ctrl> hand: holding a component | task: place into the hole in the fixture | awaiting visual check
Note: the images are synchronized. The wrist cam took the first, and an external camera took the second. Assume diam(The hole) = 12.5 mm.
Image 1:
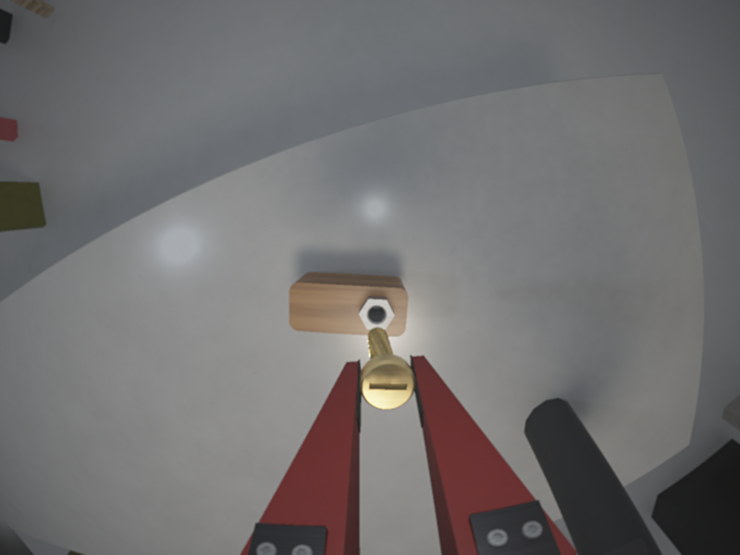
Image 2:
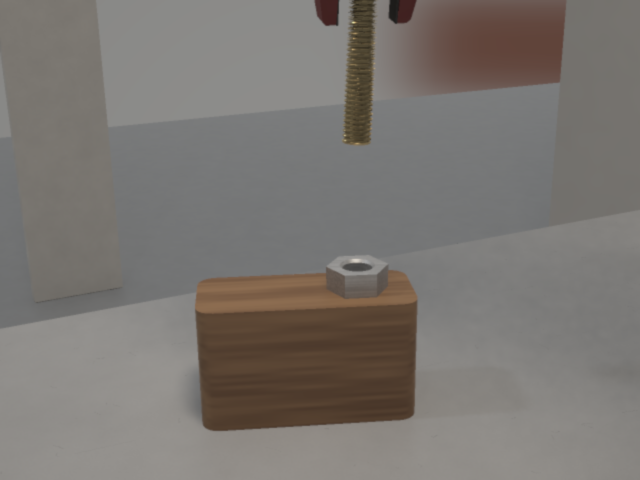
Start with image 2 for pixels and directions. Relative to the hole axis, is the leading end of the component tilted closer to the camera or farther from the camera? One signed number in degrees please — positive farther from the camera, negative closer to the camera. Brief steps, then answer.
If it were straight, the component would be seen about 77° from end-on
It's seen about 79° from end-on
Its back end leans 79 - 77 = 2° farther from the camera, so its leading end points closer to the camera
=> -2
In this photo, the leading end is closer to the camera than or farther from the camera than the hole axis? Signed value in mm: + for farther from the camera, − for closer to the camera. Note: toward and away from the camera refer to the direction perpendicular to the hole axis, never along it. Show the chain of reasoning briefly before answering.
Image 2: leading end at (356, 142), hole at (357, 265)
Image 1: leading end at (377, 336), hole at (376, 314)
Let g be the gap along the axis, d the offset away from image 2's camera, and s the offset to the right in image 2
s ≈ -0.4 mm
In image 2 it looks 48.8 mm out along the axis: 0.93 g + 0.36 d = 48.8
In image 1 it looks 12.6 mm out along the axis: 0.27 g - 0.94 d + 0.22 s = 12.6
Solving: g = 51.9 mm, d = 1.4 mm
=> 1.4
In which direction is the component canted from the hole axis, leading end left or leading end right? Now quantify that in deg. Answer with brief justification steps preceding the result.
Leading end at (356, 142)
50 mm back along its center line: (362, 13)
If it were straight, that would be at (356, 13)
The difference has a component of 6.2 px right
At about 2.62 px/mm, that's 6.2 / 2.62 = 2.4 mm
Its back end leans asin(2.4 / 50) = 3° that way, so its leading end points left
=> 3° left
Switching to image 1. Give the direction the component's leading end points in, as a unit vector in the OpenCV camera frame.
[-0.04, -0.14, 0.99]
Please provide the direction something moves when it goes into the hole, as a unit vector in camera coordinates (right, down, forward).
[0.01, -0.17, 0.99]
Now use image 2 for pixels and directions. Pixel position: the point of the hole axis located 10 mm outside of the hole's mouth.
(357, 242)
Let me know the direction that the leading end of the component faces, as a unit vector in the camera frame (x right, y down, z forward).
[-0.04, 0.95, 0.30]
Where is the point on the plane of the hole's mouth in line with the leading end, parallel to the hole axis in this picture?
(356, 263)
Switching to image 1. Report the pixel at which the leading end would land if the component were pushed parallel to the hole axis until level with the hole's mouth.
(376, 312)
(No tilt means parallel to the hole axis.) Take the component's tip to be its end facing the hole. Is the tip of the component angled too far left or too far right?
Too far left
